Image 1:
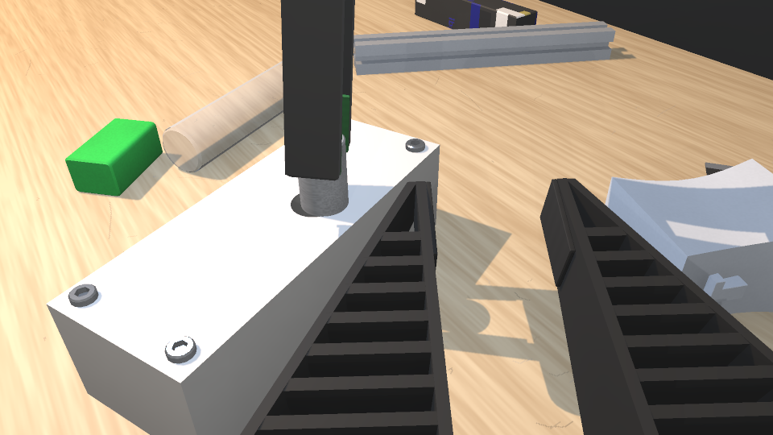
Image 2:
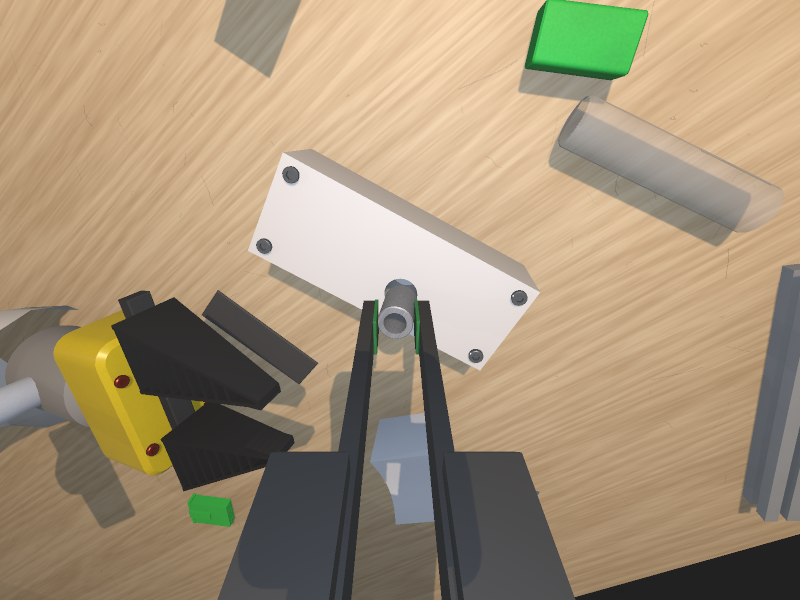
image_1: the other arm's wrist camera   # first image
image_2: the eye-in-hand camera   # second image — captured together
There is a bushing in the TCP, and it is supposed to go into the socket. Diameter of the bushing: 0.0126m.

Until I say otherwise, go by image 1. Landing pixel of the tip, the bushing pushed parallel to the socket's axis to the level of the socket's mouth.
(324, 202)

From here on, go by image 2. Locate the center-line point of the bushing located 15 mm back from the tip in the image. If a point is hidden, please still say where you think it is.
(396, 318)

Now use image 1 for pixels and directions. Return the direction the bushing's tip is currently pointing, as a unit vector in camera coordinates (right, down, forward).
[0.01, 0.81, 0.59]

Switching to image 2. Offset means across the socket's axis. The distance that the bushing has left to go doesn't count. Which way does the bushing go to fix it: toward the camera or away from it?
Toward the camera, 2.5 mm.

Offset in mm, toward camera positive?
-2.5 mm

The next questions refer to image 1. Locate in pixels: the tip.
(324, 202)

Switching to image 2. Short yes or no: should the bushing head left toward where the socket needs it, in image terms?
Yes

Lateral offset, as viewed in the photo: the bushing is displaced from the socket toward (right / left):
Right

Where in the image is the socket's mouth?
(400, 294)

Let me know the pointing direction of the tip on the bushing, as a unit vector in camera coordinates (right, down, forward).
[0.12, -0.38, 0.92]

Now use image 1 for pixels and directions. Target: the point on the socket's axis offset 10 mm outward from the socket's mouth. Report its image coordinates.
(312, 170)

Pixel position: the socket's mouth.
(315, 202)

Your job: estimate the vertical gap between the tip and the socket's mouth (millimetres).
0.1 mm

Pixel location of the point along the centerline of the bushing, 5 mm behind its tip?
(323, 186)

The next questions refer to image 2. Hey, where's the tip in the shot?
(401, 300)

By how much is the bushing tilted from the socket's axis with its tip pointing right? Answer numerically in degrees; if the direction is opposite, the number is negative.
0

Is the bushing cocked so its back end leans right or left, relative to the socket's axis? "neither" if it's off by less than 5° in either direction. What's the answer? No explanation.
neither

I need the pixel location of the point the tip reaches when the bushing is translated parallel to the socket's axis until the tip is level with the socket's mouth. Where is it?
(401, 300)
